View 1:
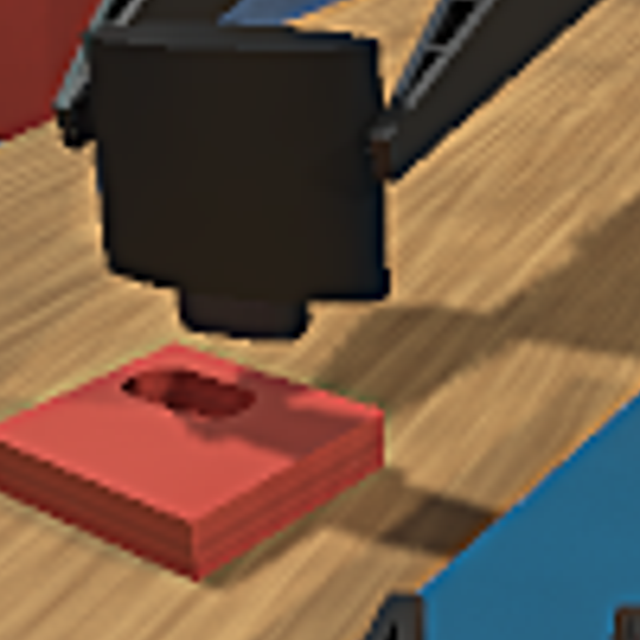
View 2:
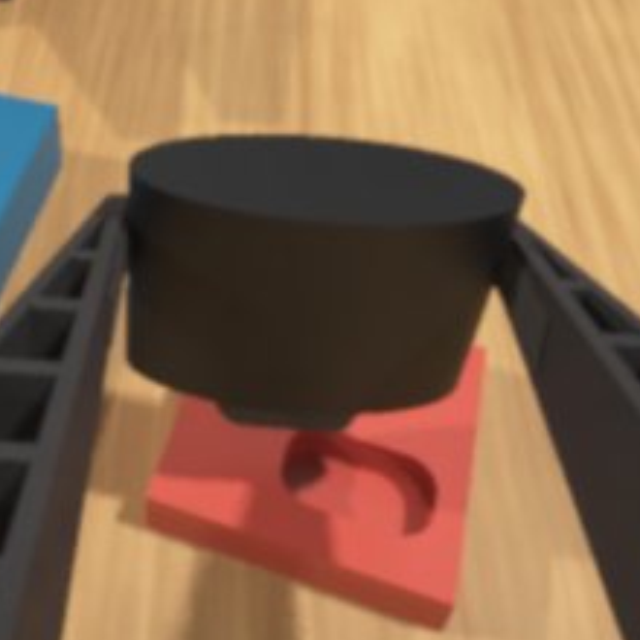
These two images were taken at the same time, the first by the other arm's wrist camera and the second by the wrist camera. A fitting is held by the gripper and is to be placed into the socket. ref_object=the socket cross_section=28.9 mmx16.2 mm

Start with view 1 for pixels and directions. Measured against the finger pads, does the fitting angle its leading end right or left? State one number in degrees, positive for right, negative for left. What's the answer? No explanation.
1
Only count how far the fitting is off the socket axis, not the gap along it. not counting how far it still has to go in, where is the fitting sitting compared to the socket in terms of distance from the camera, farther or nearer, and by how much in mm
nearer, 11.1 mm
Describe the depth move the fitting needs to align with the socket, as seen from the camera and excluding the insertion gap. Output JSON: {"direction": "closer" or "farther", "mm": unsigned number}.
{"direction": "farther", "mm": 11.1}
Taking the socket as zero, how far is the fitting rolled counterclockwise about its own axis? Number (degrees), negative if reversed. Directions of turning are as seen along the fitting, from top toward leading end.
15
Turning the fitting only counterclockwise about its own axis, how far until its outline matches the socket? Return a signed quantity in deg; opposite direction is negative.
-15
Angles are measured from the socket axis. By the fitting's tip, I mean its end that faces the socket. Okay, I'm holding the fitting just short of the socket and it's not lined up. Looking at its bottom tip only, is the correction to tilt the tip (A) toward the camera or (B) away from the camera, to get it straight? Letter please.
A
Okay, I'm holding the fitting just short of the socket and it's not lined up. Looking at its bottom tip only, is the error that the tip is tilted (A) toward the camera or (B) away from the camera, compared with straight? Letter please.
B
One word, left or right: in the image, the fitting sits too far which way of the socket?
right
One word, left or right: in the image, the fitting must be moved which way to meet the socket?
left
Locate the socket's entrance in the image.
x=188, y=392
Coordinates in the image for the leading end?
x=245, y=325
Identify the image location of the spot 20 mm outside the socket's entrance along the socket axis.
x=182, y=298
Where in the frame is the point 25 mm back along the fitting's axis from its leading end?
x=235, y=199
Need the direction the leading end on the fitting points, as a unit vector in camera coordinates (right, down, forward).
[0.05, 0.89, 0.45]
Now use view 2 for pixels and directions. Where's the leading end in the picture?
x=284, y=399
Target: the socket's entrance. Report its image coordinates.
x=358, y=479
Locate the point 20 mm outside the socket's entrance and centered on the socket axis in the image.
x=375, y=422
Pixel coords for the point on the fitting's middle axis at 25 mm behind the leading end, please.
x=301, y=310
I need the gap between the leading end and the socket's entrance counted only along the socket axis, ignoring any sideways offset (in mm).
18.3
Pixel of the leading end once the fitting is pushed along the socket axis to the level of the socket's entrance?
x=275, y=451
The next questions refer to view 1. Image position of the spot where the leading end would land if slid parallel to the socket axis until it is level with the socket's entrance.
x=248, y=413
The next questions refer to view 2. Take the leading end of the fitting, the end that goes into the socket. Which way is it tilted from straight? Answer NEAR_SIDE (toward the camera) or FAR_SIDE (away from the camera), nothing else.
NEAR_SIDE
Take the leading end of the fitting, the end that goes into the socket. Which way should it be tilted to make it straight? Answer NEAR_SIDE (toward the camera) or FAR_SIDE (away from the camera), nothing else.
FAR_SIDE
